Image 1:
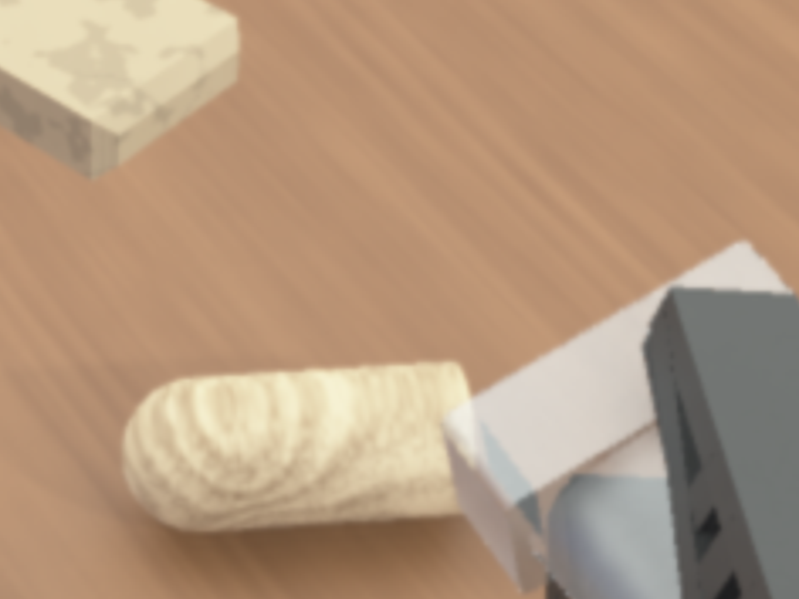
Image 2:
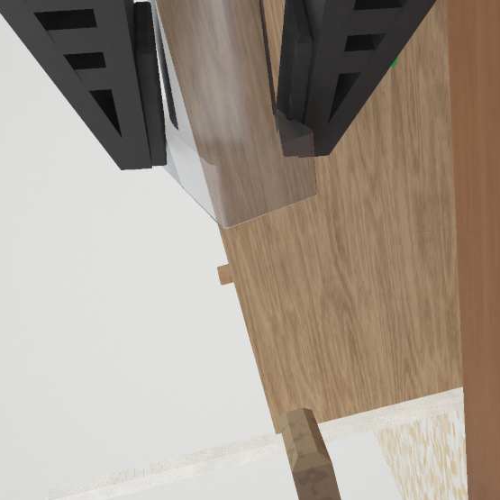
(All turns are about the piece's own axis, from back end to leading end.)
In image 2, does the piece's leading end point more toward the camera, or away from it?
away

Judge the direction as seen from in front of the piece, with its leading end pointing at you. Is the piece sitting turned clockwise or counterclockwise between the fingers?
clockwise

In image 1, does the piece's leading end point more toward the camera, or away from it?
away

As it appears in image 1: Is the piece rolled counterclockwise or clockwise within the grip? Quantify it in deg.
20 degrees counterclockwise
